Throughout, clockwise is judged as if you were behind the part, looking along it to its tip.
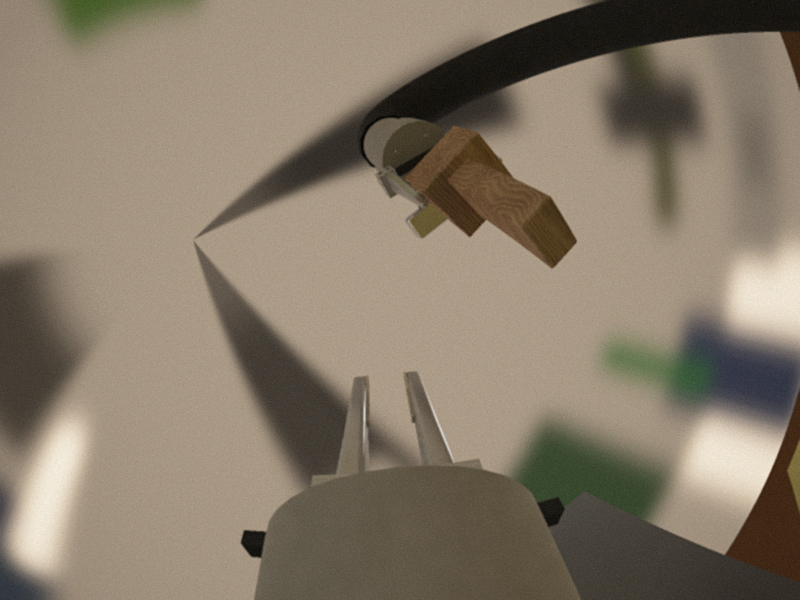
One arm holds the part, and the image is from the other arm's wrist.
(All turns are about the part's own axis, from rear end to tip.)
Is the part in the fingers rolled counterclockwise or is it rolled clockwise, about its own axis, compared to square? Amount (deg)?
19° clockwise

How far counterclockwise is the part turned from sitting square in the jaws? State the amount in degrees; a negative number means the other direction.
-19
